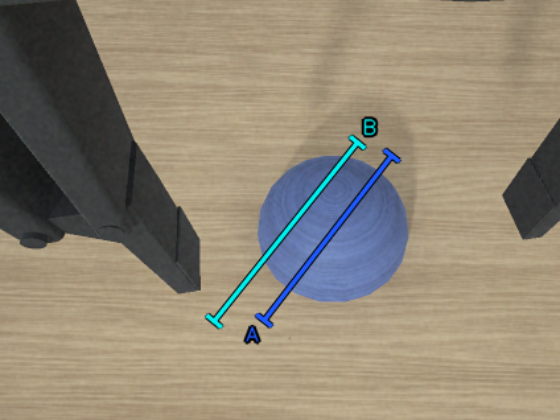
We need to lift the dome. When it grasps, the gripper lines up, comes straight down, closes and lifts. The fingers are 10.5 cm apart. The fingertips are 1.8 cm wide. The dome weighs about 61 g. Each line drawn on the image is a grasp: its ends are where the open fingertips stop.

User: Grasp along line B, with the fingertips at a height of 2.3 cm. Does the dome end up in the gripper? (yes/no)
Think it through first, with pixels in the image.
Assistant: Open fingertips: [214, 321] and [357, 142]
Way in: clear.
The fingers overlap it by 1.3 cm from their tips.
They meet a corner or a slope.
That's too steep for friction to hold.
Answer: no
